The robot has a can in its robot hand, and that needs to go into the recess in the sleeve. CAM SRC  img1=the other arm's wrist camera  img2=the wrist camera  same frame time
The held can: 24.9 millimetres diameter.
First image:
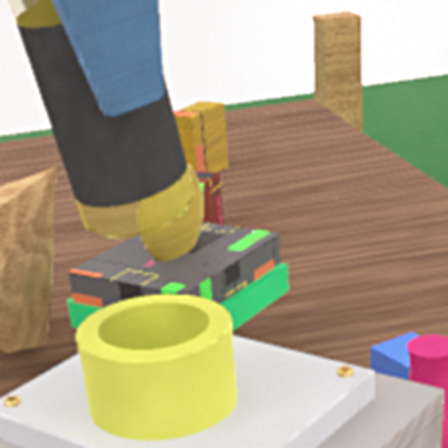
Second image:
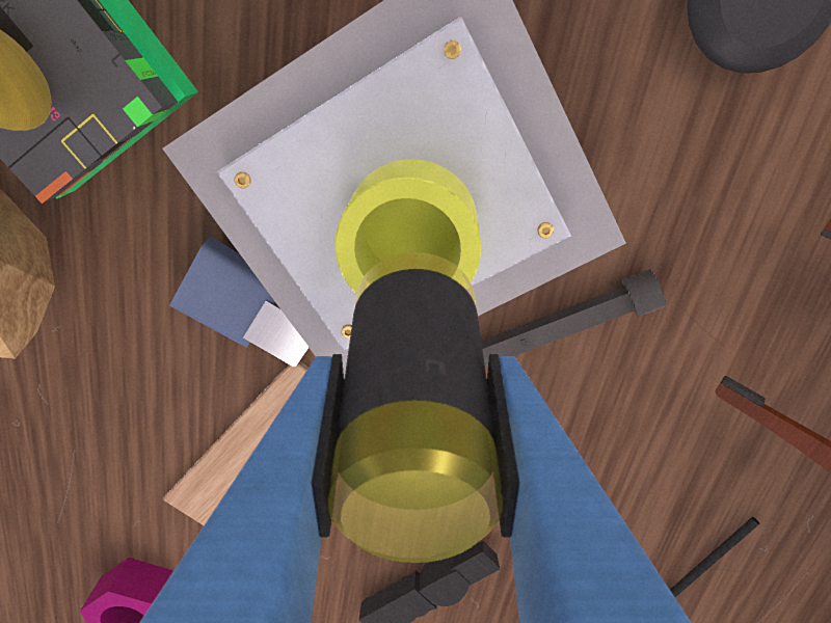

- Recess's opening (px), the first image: [153, 325]
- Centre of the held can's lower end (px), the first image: [141, 214]
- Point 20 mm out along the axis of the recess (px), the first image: [143, 243]
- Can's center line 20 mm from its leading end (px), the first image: [114, 125]
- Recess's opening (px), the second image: [407, 250]
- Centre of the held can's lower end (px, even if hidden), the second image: [415, 298]
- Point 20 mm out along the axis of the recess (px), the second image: [401, 281]
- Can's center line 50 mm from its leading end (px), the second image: [415, 492]
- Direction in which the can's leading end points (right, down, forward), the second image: [0.00, -0.58, 0.81]
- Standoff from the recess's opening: 28 mm
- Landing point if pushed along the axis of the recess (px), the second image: [421, 253]
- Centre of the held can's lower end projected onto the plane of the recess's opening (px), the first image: [155, 331]

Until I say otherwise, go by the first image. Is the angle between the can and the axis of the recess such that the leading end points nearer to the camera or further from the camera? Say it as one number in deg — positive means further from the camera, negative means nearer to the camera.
6

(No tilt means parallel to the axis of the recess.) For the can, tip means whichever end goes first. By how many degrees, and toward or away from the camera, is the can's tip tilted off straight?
6 degrees, away from the camera.

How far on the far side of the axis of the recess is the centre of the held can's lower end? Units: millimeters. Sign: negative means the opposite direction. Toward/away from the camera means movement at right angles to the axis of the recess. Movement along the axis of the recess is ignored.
-3

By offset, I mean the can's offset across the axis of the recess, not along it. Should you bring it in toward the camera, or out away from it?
Out away from it

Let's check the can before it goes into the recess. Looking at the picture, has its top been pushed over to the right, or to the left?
Left

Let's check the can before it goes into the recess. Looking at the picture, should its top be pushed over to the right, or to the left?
Right
